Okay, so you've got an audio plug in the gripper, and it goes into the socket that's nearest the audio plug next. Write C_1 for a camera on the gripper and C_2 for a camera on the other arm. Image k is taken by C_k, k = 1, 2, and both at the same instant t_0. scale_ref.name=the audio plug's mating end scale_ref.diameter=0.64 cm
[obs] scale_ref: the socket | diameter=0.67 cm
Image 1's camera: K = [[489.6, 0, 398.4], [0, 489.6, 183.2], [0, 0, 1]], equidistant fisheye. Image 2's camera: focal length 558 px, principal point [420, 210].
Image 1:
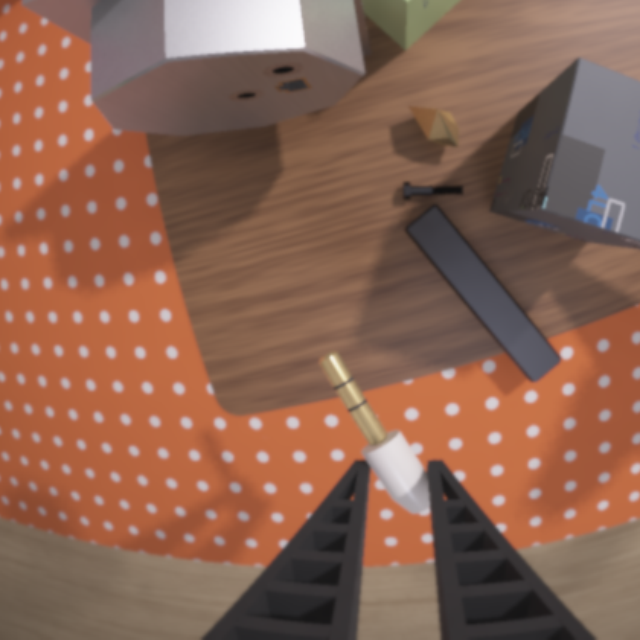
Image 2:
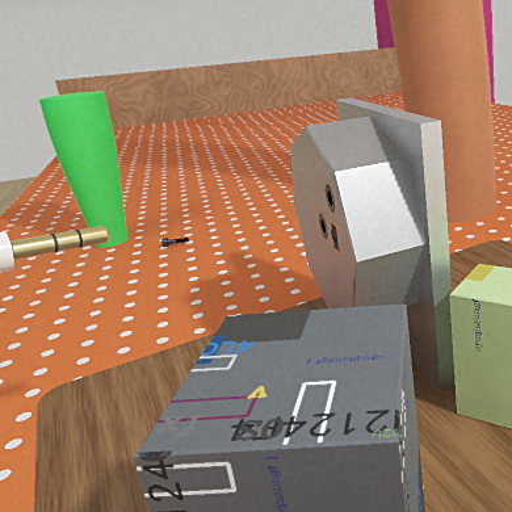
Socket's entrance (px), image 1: [283, 70]
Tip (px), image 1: [326, 354]
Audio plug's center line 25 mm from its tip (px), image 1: [371, 427]
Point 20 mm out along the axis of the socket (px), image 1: [291, 133]
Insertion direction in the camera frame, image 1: [-0.17, -0.98, 0.06]
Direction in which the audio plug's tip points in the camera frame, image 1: [-0.51, -0.84, 0.19]
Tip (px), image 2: [107, 233]
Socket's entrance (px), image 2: [330, 198]
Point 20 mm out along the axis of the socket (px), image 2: [283, 208]
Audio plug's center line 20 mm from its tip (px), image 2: [43, 244]
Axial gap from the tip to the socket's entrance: 85 mm
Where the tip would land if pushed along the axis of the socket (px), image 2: [328, 188]
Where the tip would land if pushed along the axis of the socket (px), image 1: [280, 65]

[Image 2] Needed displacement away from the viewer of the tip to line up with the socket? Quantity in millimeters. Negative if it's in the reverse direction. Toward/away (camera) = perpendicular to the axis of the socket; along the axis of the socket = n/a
1

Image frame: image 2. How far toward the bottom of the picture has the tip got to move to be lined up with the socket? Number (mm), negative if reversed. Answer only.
4

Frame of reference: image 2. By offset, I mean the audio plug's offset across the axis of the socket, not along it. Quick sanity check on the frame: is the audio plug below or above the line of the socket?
Above

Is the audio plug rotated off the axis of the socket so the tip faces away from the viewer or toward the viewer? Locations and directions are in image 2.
Away

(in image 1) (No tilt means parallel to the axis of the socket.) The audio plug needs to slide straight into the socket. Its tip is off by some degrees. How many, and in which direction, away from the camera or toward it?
12.5 degrees, away from the camera.

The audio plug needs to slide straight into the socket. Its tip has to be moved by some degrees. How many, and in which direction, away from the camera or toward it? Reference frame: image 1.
12.5 degrees, toward the camera.
